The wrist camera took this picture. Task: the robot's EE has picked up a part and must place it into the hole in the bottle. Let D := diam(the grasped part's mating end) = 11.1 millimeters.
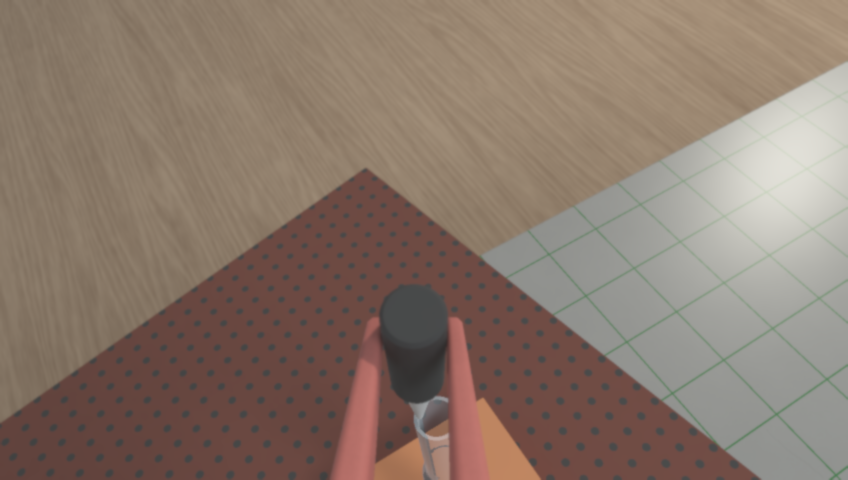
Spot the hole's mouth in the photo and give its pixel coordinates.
x=436, y=417
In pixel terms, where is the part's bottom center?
x=419, y=416
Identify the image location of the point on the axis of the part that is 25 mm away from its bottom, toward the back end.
x=418, y=397
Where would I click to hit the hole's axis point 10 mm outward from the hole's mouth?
x=434, y=406
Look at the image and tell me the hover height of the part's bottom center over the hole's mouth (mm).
1
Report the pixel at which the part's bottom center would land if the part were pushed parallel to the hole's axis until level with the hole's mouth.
x=420, y=417
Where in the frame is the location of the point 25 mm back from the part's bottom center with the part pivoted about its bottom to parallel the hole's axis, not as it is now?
x=412, y=385
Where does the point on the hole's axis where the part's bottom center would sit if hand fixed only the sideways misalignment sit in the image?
x=436, y=416
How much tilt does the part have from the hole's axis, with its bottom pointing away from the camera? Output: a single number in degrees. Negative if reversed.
10
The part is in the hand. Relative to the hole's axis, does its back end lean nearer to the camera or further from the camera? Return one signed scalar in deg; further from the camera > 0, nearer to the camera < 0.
-10
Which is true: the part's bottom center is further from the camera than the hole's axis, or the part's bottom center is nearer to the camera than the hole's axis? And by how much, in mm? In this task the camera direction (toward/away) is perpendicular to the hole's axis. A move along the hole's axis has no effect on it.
2 mm further
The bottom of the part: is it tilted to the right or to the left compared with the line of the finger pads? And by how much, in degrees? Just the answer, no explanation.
0 degrees
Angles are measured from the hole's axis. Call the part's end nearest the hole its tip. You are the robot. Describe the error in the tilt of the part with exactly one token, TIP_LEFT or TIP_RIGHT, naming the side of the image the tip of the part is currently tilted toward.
TIP_LEFT
